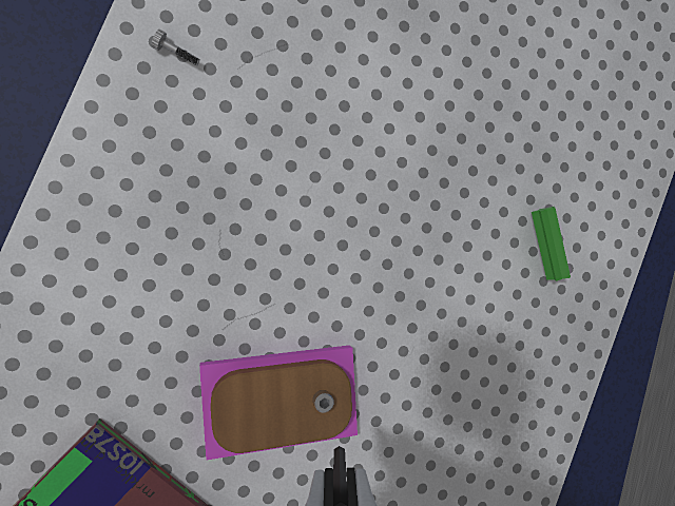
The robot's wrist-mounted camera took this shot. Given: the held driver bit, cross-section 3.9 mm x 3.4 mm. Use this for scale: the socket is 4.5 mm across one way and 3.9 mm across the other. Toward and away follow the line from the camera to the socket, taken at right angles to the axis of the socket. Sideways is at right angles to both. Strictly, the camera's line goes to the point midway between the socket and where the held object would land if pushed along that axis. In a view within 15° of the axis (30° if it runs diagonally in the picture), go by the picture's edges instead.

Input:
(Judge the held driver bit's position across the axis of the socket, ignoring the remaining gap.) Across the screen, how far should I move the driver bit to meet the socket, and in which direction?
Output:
4.0 mm to the right
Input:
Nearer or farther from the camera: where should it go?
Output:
farther
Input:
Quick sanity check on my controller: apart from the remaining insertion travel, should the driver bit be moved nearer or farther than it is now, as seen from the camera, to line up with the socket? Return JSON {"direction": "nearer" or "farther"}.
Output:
{"direction": "farther"}
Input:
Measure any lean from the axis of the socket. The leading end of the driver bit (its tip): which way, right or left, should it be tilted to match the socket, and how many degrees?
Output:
Left, 11°
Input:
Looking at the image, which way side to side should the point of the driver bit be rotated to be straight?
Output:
Left
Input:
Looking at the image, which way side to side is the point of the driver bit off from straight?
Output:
Right
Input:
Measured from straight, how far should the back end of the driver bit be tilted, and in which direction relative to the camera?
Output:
8°, away from the camera
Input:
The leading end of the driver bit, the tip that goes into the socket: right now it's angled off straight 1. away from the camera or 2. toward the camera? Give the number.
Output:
1
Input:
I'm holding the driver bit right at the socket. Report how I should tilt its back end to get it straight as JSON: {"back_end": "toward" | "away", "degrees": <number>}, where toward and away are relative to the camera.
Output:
{"back_end": "away", "degrees": 8}
